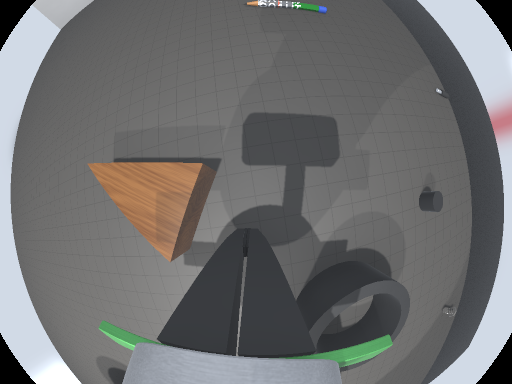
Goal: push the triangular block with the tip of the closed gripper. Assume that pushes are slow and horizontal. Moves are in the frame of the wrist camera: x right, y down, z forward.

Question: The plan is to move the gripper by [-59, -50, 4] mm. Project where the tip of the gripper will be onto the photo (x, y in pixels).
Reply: [175, 168]

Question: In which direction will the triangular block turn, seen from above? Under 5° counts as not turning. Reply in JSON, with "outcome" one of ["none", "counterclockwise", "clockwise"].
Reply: {"outcome": "counterclockwise"}
